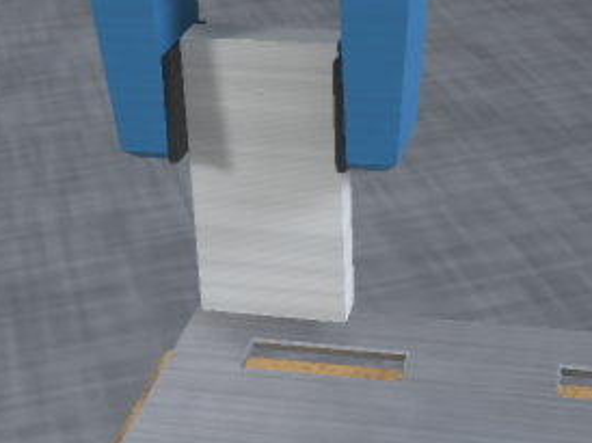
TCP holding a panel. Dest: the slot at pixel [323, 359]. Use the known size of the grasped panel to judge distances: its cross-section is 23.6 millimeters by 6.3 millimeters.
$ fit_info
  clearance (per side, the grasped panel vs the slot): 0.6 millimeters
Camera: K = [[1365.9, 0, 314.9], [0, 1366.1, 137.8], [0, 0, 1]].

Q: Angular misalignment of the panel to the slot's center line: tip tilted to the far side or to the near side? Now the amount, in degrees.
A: 0°
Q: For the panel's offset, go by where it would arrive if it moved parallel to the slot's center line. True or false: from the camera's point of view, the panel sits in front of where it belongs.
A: False
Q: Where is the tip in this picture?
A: (277, 306)
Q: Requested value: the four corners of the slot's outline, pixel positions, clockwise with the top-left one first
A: (252, 339), (406, 352), (398, 380), (239, 365)
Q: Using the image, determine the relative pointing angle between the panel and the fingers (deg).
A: 3
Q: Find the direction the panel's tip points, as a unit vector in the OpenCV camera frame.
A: [0.04, 0.91, 0.42]
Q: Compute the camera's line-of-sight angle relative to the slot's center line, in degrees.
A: 56
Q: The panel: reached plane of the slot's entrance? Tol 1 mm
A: no
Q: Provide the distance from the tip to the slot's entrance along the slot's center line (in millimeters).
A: 4
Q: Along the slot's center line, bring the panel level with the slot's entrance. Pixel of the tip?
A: (279, 325)
